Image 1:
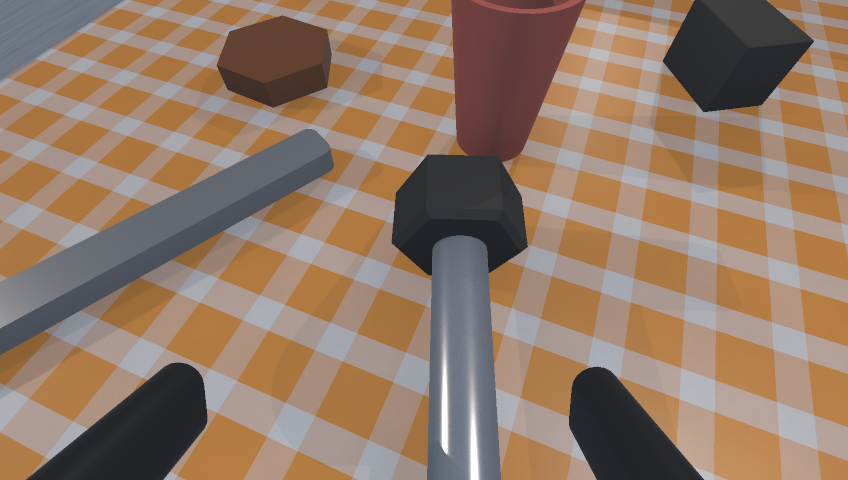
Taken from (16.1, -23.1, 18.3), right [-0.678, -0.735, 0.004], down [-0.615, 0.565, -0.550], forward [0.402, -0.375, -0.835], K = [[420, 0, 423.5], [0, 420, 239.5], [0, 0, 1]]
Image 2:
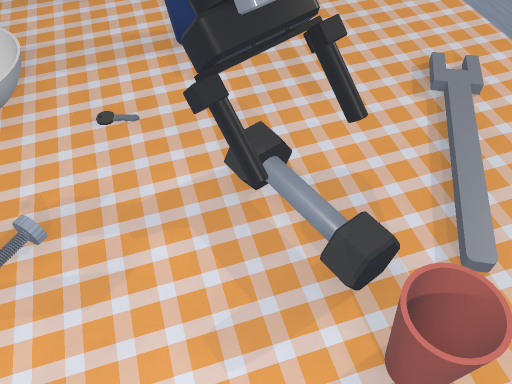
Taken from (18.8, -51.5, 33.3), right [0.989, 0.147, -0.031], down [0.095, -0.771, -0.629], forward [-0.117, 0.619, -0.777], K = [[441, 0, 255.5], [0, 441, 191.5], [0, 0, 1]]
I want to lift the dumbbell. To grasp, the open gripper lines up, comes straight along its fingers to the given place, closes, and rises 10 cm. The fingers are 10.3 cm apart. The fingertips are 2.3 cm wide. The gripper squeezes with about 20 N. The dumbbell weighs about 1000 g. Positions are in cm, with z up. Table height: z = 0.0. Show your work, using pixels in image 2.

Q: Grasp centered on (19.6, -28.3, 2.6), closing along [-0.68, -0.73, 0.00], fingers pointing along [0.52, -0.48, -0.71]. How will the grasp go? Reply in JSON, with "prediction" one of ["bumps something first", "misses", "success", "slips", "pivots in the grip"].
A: Open fingertips: (268, 240) and (356, 179)
Their height above the table: 2.6 cm
Way in: clear.
The fingers overlap it by 2.8 cm from their tips.
Width at the pads: 2.3 cm
Once gripped, the pads press on it head-on.
Weight: about 1000 g
Center of mass: (304, 199)
The pads can hold that.
Answer: {"prediction": "success"}
